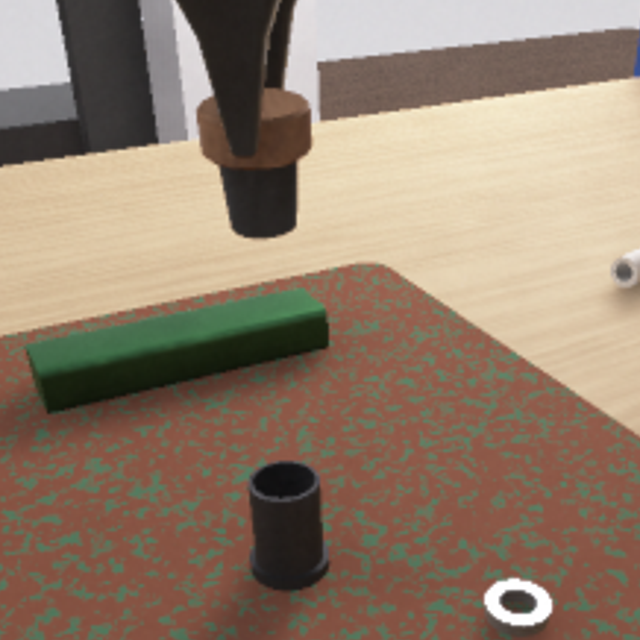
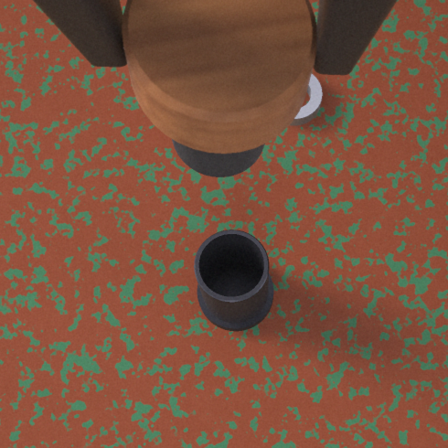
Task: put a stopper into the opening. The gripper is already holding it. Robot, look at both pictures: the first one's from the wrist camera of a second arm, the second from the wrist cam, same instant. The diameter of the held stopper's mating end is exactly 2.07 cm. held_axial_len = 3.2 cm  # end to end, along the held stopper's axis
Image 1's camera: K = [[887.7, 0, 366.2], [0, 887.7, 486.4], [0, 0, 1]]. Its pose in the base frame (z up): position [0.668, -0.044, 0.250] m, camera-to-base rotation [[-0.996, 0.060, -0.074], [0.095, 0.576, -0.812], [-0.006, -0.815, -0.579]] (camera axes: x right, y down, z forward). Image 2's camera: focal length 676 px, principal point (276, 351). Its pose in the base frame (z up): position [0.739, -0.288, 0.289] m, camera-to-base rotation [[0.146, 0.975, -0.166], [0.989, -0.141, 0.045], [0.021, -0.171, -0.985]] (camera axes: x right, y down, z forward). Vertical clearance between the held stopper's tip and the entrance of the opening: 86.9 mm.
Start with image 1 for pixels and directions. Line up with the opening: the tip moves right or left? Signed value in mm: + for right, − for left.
0.4
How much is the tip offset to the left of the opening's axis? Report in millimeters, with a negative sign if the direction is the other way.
0.4
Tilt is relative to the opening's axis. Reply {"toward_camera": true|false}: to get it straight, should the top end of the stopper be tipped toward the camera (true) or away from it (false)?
{"toward_camera": false}
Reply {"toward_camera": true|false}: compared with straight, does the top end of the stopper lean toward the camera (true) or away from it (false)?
{"toward_camera": true}
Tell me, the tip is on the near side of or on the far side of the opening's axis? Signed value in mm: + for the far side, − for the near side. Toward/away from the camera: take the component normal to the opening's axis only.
-1.3
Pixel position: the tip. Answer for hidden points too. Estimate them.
(264, 225)
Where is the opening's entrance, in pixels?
(284, 479)
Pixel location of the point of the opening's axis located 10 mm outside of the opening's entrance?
(282, 454)
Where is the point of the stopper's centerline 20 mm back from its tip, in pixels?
(257, 151)
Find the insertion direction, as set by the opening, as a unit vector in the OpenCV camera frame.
[0.01, 0.82, 0.58]
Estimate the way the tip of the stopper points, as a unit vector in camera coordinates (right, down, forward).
[0.01, 0.77, 0.64]
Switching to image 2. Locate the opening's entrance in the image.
(231, 265)
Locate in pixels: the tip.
(218, 133)
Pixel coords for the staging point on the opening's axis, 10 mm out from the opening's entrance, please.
(230, 255)
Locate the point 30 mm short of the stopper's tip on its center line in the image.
(221, 36)
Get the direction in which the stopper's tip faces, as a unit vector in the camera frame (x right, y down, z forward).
[-0.10, 0.17, 0.98]
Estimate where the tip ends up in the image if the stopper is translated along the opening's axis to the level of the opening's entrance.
(235, 265)
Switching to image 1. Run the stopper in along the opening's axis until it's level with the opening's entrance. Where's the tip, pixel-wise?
(283, 482)
